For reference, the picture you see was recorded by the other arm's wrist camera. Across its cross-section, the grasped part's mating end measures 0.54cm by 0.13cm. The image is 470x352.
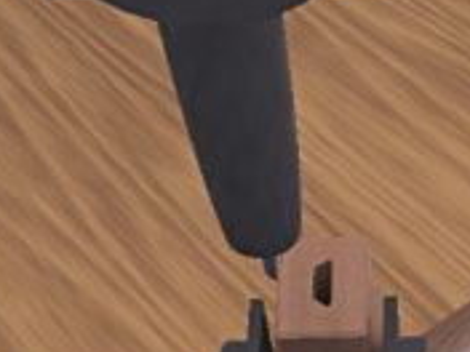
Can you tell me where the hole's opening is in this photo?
(322, 283)
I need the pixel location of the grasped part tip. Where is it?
(272, 264)
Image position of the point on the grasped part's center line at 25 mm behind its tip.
(230, 60)
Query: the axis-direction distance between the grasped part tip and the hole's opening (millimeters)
3.1 mm
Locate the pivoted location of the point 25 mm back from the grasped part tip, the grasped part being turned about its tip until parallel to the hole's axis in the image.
(231, 42)
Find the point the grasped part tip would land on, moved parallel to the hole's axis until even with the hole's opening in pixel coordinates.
(277, 286)
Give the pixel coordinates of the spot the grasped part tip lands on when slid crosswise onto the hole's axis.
(319, 261)
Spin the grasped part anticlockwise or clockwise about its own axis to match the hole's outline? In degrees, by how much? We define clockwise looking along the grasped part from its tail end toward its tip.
Clockwise, 1.3 degrees
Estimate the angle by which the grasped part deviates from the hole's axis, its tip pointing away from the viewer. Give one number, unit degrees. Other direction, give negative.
+4.5
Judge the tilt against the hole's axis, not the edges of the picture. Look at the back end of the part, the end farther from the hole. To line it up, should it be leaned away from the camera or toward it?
Away
